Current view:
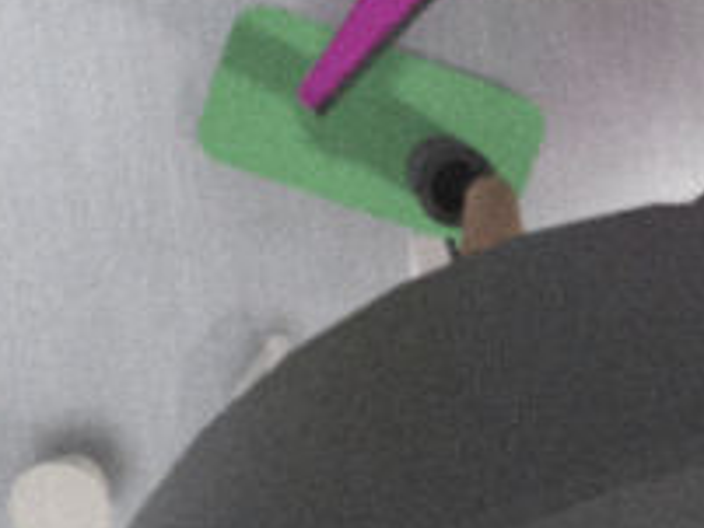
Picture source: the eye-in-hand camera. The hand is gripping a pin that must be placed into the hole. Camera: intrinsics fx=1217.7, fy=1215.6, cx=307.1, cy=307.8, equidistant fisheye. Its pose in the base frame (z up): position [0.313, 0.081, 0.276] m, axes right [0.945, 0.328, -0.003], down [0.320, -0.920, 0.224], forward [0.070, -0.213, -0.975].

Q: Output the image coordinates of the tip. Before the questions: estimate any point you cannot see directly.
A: (491, 202)
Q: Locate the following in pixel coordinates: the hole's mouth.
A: (458, 187)
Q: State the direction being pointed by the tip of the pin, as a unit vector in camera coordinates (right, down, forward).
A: [0.14, -0.22, 0.97]
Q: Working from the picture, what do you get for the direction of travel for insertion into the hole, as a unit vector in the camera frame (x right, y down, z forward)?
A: [0.00, -0.22, 0.97]
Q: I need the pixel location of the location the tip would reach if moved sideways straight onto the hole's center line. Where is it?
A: (459, 189)
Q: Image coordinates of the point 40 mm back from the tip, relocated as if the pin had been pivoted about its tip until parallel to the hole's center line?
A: (526, 236)
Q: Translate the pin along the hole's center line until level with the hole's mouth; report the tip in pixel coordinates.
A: (489, 200)
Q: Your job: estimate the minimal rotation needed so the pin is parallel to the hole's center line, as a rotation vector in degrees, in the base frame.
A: [-3, 8, 0]
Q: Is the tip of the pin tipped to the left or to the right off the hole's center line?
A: Right
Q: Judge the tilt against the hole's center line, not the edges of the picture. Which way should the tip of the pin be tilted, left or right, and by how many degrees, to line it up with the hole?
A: Left, 8 degrees
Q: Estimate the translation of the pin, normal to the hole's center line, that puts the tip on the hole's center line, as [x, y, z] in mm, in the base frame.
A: [-6.9, 0.2, 0.0]
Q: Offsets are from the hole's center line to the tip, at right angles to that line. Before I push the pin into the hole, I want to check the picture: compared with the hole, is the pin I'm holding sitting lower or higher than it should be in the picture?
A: lower
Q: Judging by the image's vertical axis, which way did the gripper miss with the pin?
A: Down
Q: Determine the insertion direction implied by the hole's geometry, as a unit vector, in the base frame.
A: [0.00, 0.00, -1.00]
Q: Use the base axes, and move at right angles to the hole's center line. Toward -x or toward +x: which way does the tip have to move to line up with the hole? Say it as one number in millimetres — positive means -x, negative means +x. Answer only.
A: 7
